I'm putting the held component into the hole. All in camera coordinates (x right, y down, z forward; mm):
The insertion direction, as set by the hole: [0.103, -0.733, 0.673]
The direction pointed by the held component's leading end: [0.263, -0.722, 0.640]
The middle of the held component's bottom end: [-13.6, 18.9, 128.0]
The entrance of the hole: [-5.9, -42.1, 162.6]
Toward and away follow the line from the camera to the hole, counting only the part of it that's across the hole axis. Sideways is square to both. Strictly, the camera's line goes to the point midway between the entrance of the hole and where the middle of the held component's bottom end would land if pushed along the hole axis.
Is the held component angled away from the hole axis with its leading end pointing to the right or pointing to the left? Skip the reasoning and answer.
right

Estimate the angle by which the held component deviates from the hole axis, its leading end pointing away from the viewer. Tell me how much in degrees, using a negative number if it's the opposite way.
-3

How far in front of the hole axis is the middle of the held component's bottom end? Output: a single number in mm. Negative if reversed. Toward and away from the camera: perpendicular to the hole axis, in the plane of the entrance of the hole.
-15.5
